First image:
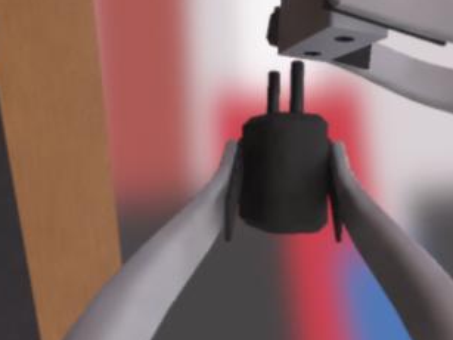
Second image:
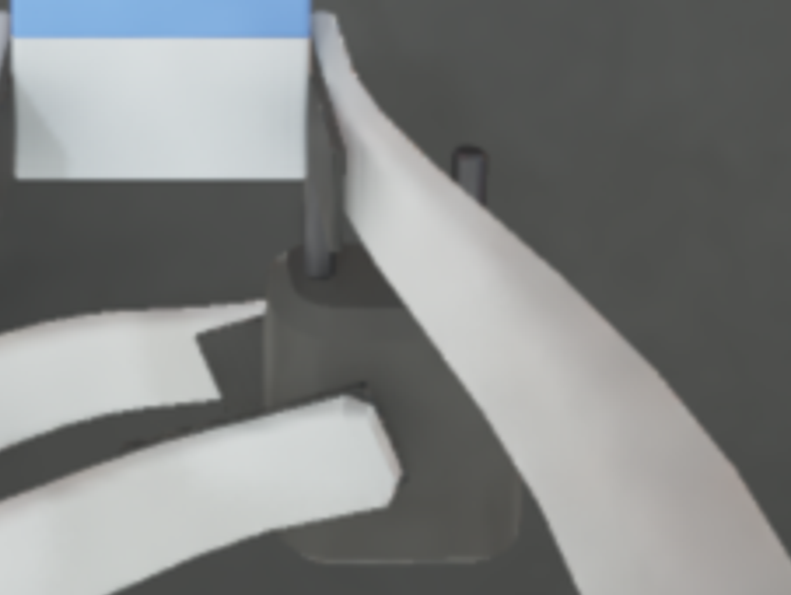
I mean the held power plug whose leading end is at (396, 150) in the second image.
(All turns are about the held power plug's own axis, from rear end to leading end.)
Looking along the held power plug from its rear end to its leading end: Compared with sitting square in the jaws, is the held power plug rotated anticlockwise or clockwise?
clockwise
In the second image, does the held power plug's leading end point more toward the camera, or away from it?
toward
